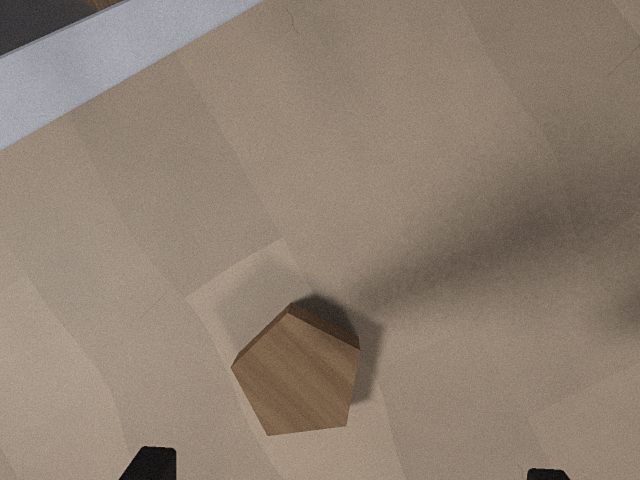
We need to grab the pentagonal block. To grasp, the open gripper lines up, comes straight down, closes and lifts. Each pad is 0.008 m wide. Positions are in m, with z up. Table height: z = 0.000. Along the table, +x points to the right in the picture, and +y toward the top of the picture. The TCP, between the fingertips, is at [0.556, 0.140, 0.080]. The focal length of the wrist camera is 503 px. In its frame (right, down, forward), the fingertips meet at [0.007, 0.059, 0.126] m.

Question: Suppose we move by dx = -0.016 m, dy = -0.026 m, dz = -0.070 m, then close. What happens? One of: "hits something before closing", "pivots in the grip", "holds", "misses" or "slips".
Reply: slips

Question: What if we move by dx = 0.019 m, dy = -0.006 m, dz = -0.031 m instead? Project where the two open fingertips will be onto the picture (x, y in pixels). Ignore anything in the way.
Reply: [270, 428] and [551, 444]

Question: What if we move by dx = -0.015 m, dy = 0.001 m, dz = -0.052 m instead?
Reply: [180, 378] and [426, 391]

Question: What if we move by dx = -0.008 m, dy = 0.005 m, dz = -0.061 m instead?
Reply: [207, 359] and [443, 371]

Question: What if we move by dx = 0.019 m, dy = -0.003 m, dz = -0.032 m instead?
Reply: [268, 417] and [548, 433]
